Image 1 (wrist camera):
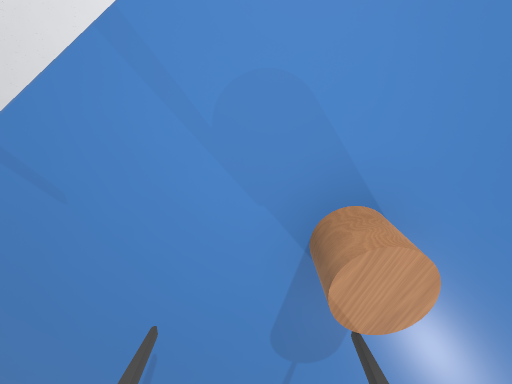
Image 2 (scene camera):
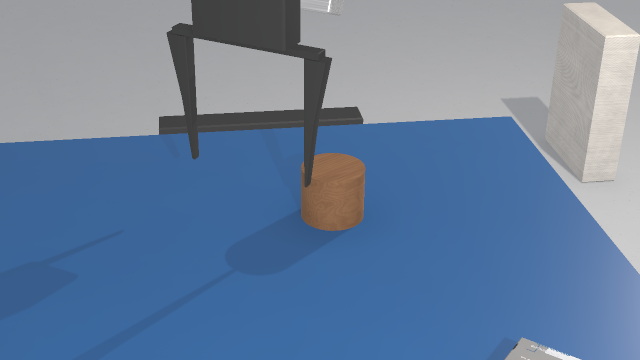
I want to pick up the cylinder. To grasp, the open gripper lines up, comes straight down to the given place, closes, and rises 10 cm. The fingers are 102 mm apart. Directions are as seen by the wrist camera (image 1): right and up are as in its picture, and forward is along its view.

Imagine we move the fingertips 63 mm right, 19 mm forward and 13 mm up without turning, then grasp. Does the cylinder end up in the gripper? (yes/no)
no
